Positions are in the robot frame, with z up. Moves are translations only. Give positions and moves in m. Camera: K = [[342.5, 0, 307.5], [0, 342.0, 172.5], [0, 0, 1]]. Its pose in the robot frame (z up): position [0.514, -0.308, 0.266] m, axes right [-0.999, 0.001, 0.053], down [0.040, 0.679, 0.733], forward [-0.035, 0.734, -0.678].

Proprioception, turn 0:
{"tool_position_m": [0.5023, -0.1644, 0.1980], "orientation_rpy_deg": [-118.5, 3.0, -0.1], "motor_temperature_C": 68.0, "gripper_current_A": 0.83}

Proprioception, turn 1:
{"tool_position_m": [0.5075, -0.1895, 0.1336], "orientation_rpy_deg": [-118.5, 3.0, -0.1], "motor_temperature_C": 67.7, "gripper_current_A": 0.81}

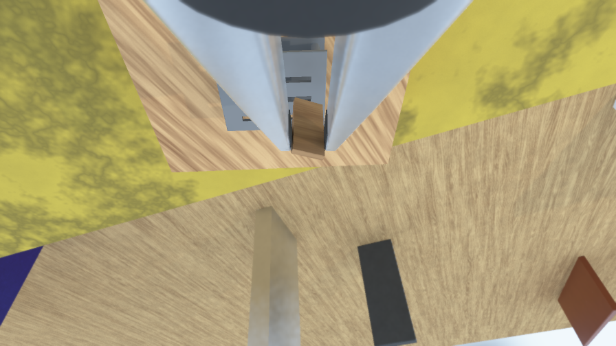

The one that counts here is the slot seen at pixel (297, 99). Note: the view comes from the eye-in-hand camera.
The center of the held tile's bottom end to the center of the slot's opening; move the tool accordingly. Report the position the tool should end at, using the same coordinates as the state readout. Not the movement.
[0.5134, -0.1829, 0.1201]

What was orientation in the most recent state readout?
[-118.5, 3.0, -0.1]

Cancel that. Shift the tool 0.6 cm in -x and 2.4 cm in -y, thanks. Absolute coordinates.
[0.5015, -0.2135, 0.1336]

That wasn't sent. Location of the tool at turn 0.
[0.5023, -0.1644, 0.1980]

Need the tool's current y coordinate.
-0.1895
